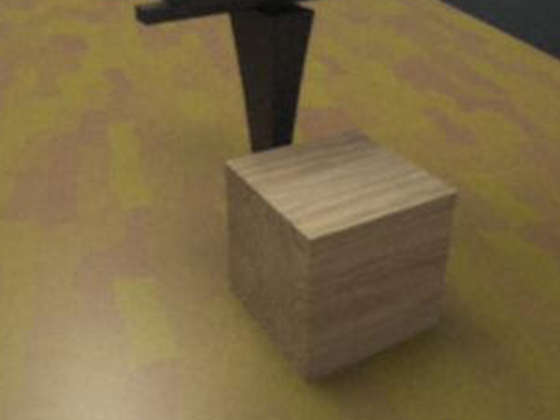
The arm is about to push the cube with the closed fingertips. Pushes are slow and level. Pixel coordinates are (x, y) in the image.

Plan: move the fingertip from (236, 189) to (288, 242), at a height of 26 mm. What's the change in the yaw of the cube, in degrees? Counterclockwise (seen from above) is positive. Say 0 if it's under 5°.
11
